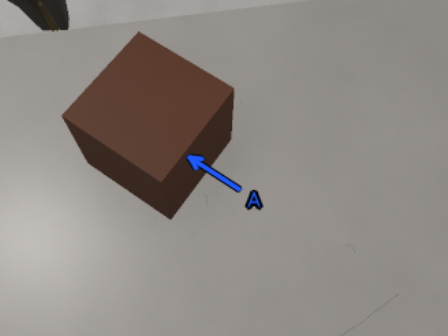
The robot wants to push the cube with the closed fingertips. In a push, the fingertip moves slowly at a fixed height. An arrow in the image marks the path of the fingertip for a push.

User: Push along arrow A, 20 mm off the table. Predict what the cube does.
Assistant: It slides along with almost no turn.
